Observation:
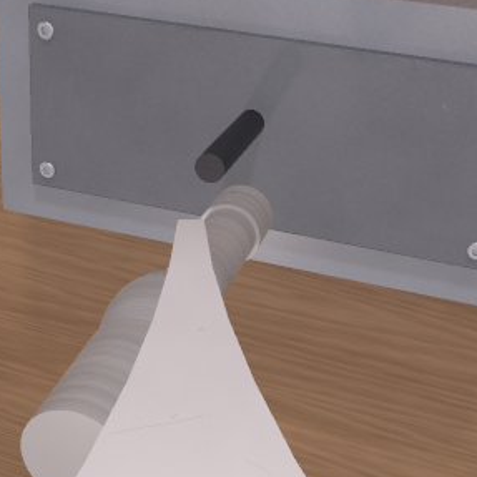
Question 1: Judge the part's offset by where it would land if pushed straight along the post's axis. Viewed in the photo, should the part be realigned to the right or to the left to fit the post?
Left
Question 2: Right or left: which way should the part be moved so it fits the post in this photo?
left
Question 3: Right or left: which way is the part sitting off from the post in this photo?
right
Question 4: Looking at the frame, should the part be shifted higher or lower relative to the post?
Higher
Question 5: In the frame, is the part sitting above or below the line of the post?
Below
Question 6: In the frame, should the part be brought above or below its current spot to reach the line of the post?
Above
